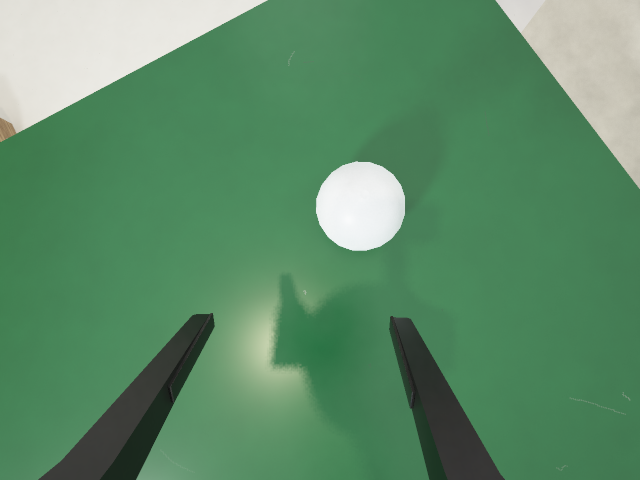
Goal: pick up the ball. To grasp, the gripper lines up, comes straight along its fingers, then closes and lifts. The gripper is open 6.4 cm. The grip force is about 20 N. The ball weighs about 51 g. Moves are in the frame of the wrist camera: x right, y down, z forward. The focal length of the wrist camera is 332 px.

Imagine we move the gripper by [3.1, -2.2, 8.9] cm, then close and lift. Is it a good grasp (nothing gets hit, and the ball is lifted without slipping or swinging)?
No.

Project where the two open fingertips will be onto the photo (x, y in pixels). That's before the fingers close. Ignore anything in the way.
[307, 251] and [409, 252]

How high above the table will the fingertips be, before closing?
2.0 cm
